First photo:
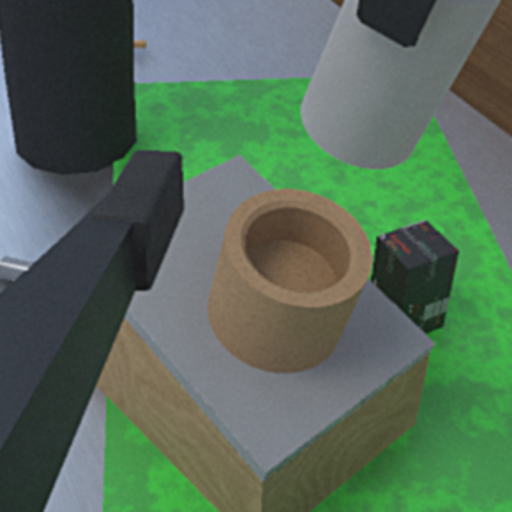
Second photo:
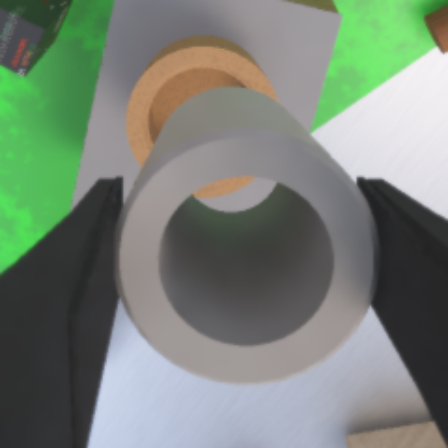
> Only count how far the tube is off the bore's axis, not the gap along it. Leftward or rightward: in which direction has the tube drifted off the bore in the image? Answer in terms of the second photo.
Rightward
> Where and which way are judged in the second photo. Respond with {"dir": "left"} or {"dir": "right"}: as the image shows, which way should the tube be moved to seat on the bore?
{"dir": "left"}
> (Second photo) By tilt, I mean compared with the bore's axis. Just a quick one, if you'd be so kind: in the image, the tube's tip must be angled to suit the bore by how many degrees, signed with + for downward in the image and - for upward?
-5°
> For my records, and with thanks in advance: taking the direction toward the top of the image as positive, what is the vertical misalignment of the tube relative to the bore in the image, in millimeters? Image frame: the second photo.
+7.4 mm
